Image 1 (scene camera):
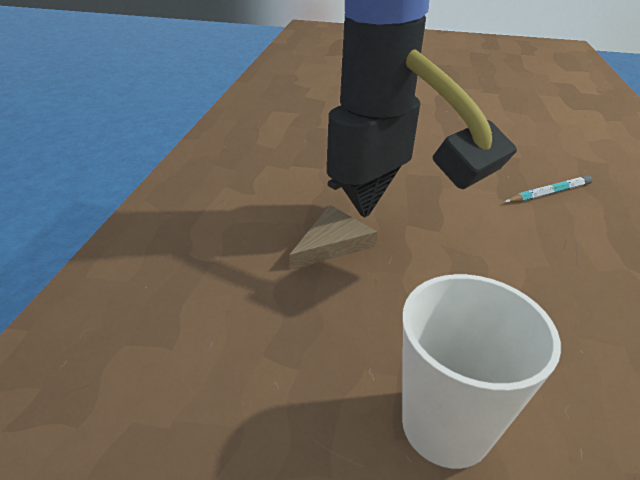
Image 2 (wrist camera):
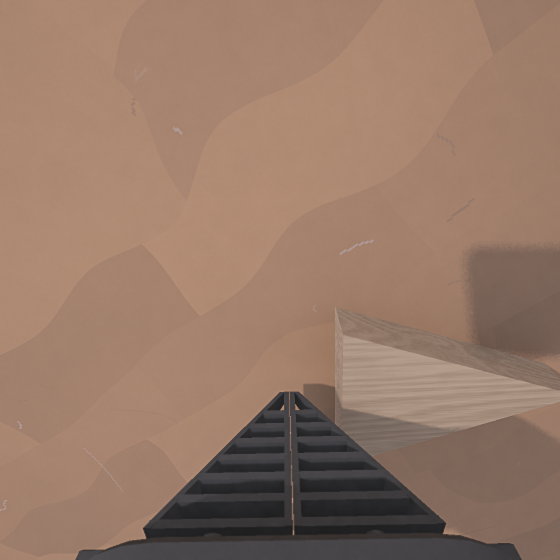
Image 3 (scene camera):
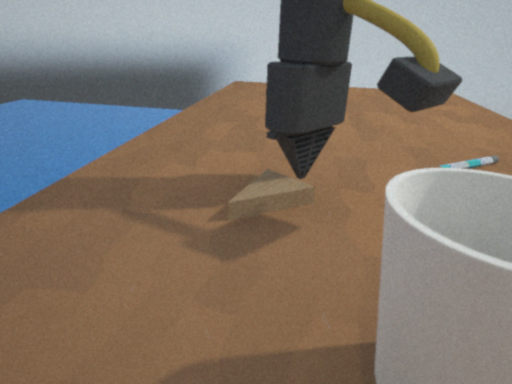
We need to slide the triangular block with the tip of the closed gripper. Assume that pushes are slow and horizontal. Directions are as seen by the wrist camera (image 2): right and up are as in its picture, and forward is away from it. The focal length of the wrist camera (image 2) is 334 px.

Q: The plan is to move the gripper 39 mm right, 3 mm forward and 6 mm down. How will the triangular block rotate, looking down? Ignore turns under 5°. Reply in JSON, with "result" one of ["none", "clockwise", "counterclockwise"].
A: {"result": "counterclockwise"}
